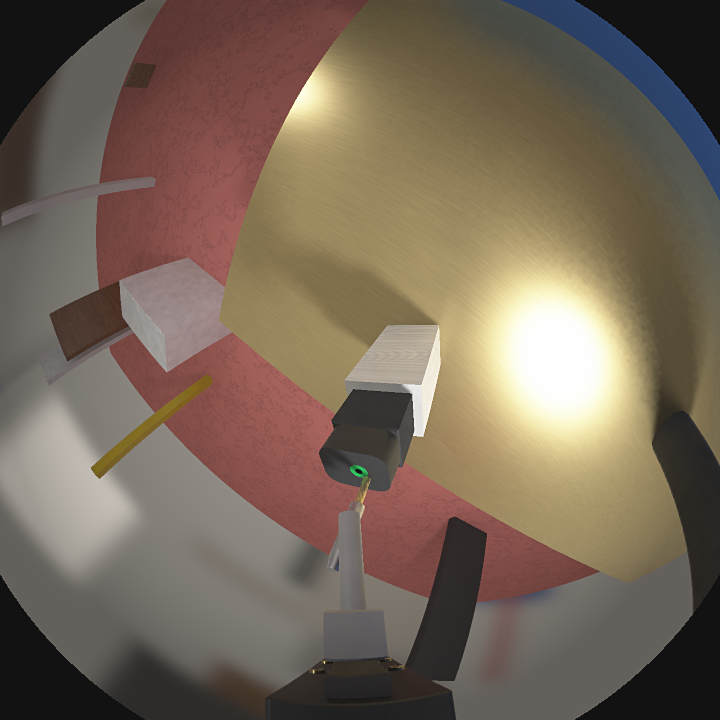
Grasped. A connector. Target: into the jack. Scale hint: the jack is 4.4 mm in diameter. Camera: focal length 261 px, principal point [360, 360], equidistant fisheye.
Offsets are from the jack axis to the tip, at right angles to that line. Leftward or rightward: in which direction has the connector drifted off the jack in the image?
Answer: Rightward

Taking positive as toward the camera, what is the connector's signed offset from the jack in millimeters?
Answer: -2 mm

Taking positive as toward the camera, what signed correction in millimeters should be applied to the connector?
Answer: +2 mm

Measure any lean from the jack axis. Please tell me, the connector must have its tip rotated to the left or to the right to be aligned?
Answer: To the right.

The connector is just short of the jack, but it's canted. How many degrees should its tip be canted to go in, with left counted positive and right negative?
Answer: -4°
